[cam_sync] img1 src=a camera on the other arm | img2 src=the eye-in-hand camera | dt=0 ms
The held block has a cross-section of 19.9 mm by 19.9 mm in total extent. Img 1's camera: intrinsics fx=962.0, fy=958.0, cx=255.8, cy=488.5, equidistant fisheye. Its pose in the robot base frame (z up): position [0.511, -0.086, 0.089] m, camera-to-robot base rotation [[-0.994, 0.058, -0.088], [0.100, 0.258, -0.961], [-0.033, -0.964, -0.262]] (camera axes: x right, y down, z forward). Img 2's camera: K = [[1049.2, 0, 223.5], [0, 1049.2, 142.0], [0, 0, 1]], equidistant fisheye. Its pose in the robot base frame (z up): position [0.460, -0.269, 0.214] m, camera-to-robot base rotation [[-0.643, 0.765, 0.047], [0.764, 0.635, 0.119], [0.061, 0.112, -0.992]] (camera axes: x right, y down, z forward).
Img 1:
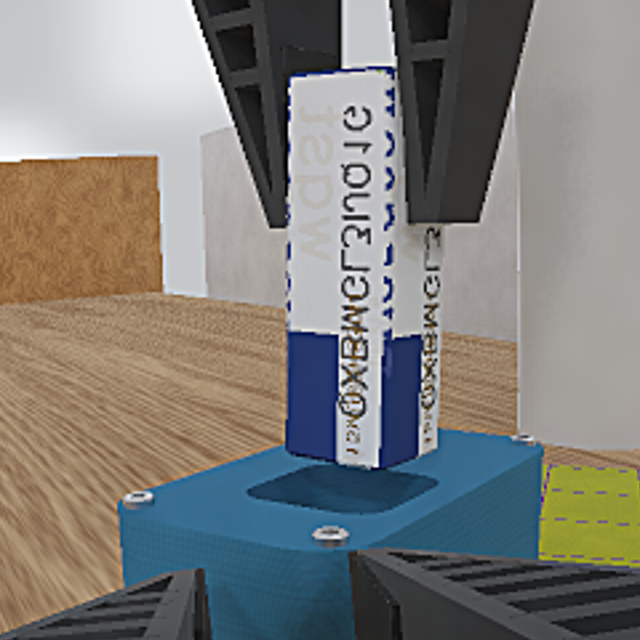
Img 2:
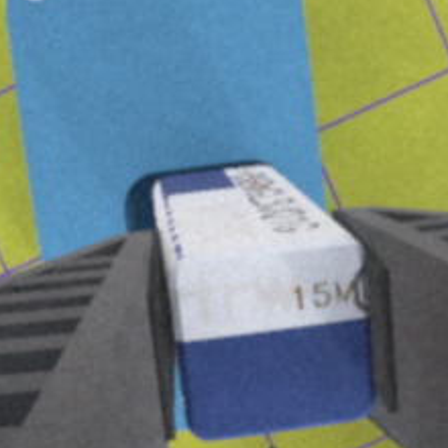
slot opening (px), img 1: (344, 486)
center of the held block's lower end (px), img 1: (362, 452)
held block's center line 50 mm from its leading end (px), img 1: (367, 153)
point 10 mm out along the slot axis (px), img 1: (343, 428)
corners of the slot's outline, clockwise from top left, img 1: (231, 494), (321, 461), (450, 479), (372, 518)
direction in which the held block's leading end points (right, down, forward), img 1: [0.00, 0.96, 0.27]
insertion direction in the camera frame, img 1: [0.03, 0.96, 0.26]
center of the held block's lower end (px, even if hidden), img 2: (221, 232)
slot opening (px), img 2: (211, 246)
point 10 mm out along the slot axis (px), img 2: (214, 259)
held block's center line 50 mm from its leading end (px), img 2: (260, 311)
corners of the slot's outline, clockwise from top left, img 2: (118, 176), (283, 154), (301, 312), (142, 334)
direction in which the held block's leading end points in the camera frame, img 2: [-0.09, -0.09, 0.99]
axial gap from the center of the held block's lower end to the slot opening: 0.55 cm
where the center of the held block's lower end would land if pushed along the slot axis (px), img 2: (219, 225)
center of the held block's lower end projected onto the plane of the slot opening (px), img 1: (362, 483)

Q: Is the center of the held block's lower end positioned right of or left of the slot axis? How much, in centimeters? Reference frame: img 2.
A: right, 0.13 cm

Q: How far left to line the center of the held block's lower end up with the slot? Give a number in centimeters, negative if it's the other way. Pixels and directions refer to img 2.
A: 0.13

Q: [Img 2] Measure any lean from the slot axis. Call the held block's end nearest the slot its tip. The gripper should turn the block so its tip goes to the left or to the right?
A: So the tip goes to the right.

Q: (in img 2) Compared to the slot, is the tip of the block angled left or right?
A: Left.

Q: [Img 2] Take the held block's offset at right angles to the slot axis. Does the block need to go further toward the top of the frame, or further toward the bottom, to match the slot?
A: Further toward the bottom

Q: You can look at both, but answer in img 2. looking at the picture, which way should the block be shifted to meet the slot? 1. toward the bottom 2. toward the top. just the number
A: 1

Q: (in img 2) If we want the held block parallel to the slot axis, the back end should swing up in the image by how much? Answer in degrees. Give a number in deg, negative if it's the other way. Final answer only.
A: -1

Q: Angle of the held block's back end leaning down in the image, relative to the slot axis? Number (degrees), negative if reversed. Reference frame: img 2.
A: -1

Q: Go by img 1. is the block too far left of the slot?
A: no

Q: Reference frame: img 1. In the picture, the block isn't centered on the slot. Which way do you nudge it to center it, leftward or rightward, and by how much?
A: Leftward, 3.1 mm
